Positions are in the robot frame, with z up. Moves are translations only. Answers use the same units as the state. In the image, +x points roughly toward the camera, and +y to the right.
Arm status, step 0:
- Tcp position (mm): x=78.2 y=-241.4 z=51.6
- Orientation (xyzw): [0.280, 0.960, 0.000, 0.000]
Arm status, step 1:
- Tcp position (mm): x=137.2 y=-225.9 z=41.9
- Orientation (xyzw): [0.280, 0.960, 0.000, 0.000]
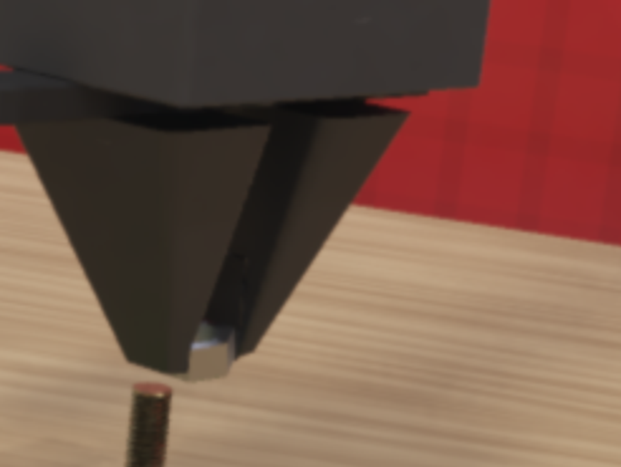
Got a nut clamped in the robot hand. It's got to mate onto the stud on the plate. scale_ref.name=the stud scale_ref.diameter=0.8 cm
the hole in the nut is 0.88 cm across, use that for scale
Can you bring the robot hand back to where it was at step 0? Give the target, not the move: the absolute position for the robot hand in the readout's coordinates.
x=78.2 y=-241.4 z=51.6

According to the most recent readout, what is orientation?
[0.280, 0.960, 0.000, 0.000]

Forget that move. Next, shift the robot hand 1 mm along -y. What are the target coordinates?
x=137.2 y=-226.9 z=41.9
